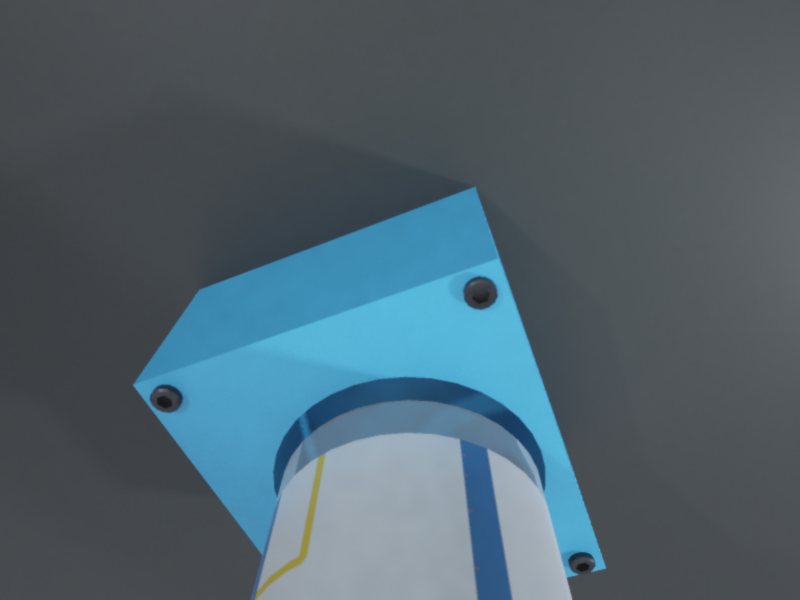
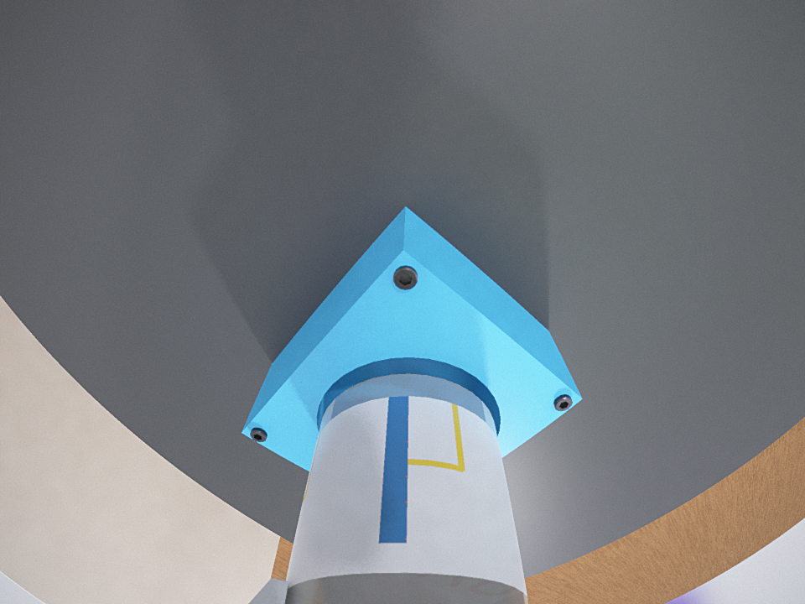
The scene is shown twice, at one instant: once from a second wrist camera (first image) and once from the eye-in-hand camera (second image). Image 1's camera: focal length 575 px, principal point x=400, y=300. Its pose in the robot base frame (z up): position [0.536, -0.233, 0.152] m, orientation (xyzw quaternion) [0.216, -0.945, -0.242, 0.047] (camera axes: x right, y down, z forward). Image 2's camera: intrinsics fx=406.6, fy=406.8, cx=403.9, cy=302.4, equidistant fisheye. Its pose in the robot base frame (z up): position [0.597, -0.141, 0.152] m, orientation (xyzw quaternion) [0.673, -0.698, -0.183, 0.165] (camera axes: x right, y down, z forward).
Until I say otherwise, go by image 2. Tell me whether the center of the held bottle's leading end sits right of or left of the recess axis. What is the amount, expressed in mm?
0 mm
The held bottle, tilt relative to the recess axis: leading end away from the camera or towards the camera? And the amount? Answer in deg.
0 deg
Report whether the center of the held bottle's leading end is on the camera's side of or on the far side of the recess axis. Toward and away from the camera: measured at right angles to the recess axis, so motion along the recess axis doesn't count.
Far side
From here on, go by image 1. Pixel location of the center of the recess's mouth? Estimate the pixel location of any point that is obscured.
x=409, y=487
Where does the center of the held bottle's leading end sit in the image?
x=411, y=496
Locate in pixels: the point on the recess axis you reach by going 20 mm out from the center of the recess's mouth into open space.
x=408, y=558
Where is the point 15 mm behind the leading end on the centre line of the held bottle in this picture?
x=411, y=550
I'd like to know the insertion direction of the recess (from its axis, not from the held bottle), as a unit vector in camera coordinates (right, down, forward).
[0.02, -0.48, 0.88]
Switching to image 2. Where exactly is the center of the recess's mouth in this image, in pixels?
x=408, y=431
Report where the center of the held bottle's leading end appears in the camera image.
x=407, y=437
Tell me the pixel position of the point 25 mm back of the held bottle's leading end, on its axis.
x=406, y=494
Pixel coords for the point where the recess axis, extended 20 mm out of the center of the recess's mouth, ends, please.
x=408, y=475
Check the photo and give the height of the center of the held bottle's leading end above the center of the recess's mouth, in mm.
2
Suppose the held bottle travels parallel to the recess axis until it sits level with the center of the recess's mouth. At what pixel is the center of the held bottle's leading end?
x=407, y=432
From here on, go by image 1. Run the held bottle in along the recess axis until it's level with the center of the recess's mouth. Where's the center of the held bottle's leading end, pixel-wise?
x=410, y=488
